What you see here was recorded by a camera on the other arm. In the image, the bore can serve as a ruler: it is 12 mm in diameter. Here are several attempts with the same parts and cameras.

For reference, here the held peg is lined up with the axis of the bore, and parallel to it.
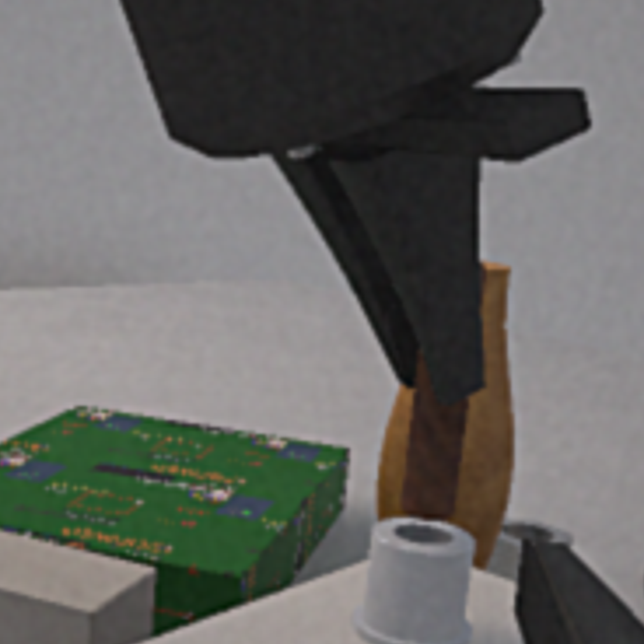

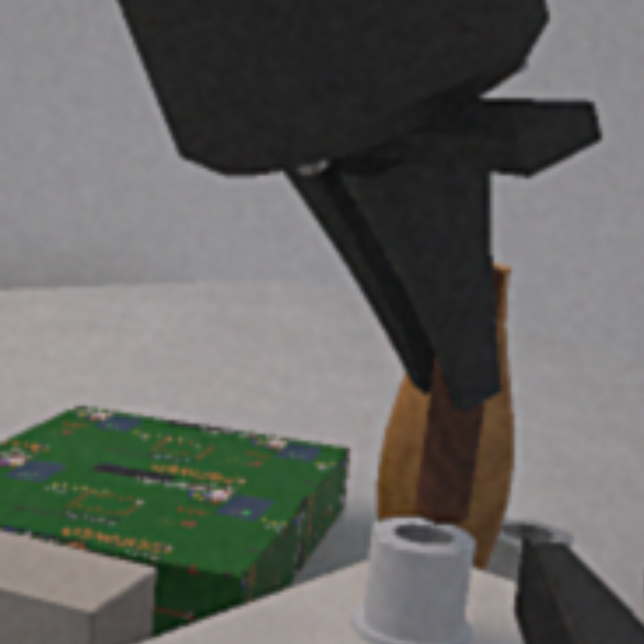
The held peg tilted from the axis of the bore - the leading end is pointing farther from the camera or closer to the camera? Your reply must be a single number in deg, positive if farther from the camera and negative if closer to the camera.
1

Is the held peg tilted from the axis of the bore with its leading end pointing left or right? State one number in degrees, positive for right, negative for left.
-1

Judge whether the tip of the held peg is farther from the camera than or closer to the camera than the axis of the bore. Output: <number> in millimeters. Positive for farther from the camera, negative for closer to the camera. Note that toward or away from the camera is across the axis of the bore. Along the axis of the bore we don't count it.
2
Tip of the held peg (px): (440, 518)

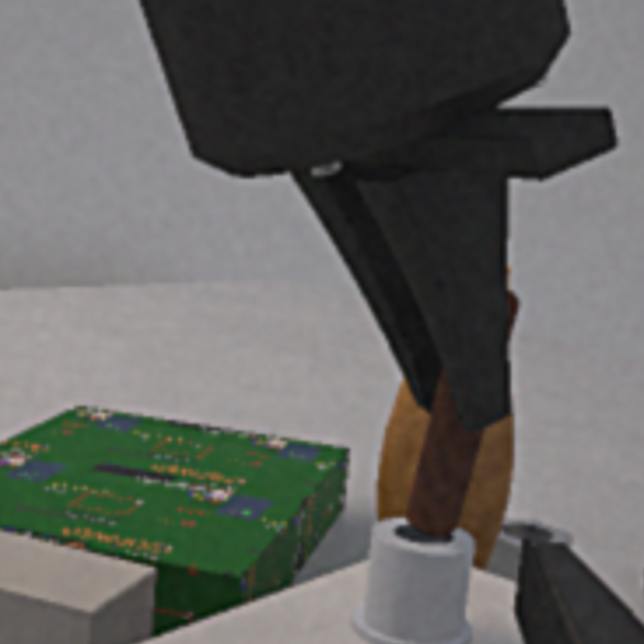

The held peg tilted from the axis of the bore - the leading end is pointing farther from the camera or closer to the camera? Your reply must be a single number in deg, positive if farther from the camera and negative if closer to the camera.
11

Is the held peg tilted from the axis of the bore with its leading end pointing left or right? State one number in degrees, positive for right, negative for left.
-7

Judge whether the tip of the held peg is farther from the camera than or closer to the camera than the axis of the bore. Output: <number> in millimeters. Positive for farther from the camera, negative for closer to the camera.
3
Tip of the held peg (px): (429, 525)

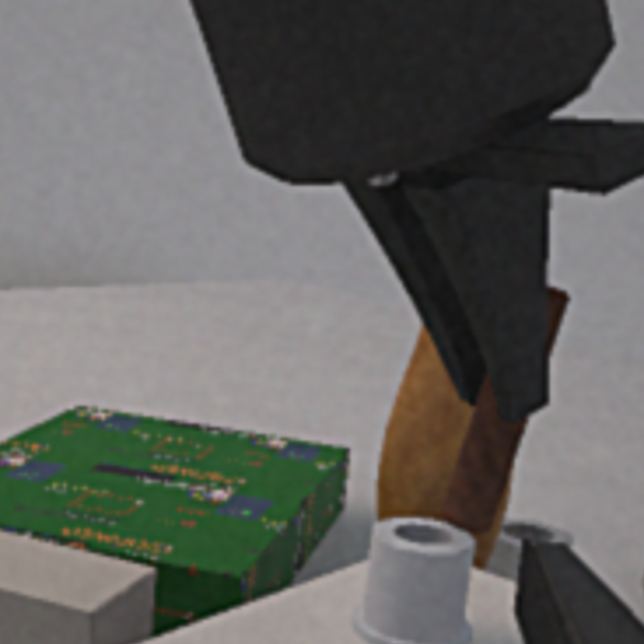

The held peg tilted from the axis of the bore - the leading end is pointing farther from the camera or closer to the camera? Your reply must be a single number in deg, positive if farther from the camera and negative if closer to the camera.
-4

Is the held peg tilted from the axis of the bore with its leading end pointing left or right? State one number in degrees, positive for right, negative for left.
-10

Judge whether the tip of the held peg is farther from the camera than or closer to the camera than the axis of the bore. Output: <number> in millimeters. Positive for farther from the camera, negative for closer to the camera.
5
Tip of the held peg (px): (463, 525)

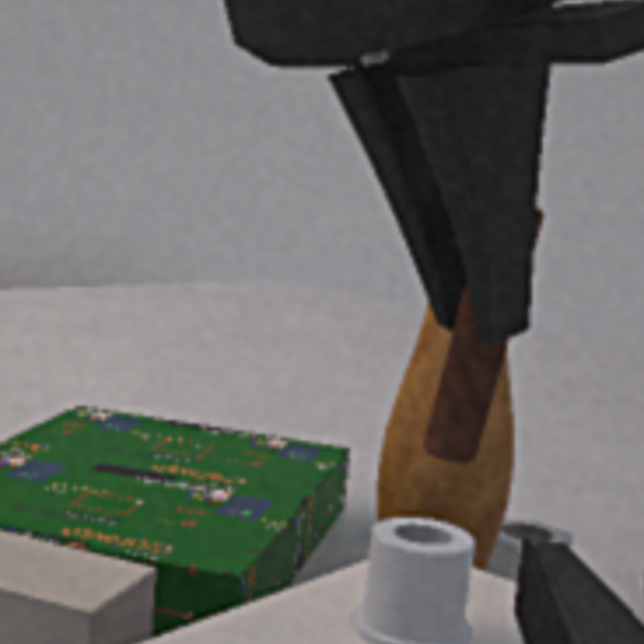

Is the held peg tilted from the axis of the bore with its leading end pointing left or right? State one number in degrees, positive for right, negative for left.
-7

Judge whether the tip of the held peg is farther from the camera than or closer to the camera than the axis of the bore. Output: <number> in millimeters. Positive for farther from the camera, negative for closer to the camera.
3
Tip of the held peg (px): (448, 456)

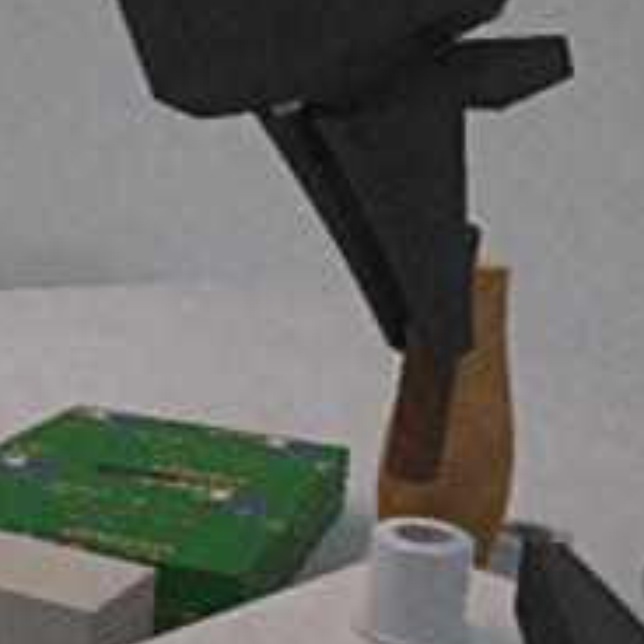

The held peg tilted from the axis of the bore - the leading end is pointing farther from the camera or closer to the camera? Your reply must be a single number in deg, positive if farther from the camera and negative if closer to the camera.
0

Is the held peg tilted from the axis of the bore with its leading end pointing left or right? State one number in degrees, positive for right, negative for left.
-3

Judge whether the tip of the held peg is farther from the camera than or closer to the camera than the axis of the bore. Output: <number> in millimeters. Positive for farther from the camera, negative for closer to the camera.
1
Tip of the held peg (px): (410, 477)

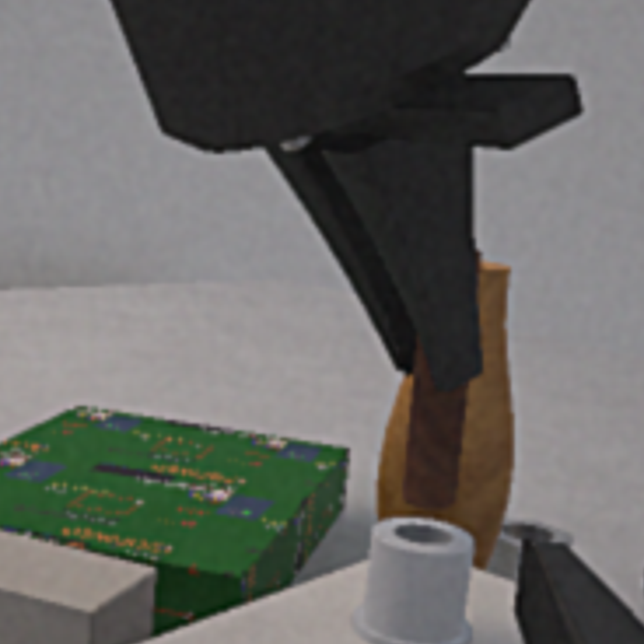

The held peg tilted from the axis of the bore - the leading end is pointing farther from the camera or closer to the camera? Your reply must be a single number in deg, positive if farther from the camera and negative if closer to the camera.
-3

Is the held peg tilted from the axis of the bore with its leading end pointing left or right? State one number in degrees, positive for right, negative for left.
2

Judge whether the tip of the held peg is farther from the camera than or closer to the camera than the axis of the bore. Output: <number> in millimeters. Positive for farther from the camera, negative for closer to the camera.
0
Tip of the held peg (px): (428, 503)

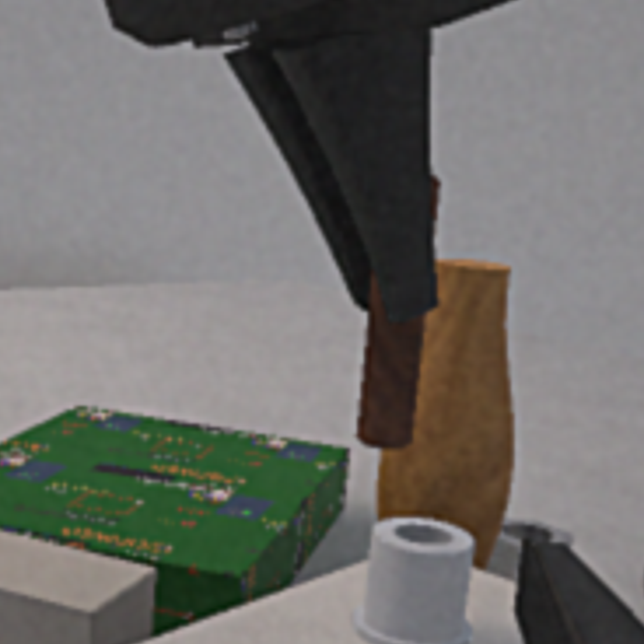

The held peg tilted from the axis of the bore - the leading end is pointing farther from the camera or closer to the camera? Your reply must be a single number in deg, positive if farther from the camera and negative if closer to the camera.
-2

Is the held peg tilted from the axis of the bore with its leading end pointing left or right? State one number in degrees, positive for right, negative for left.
1

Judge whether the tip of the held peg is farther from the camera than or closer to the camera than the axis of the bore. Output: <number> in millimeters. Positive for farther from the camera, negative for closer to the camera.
-8
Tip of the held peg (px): (383, 444)
